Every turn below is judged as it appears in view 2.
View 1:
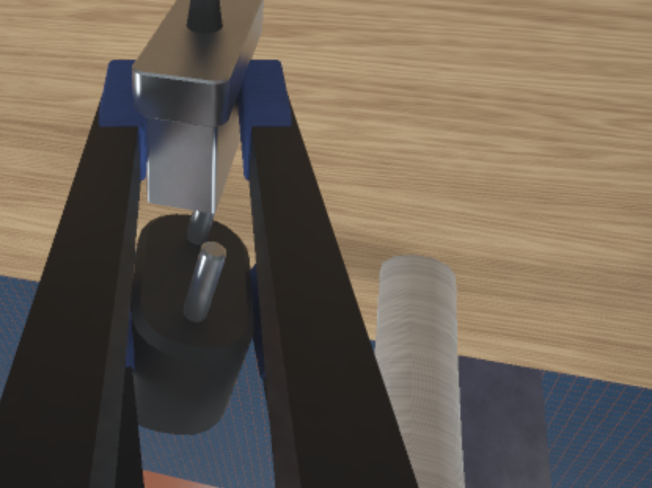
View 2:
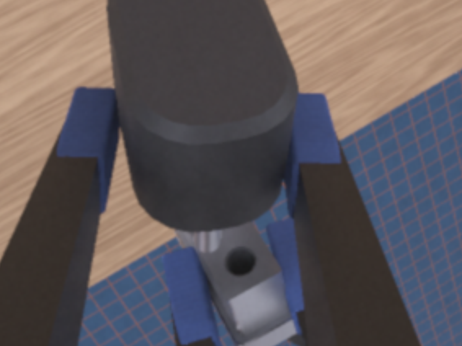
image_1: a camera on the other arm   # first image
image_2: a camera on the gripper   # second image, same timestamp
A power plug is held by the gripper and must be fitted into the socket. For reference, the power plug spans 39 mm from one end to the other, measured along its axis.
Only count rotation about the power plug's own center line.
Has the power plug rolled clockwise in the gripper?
no
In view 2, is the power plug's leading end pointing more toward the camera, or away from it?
away
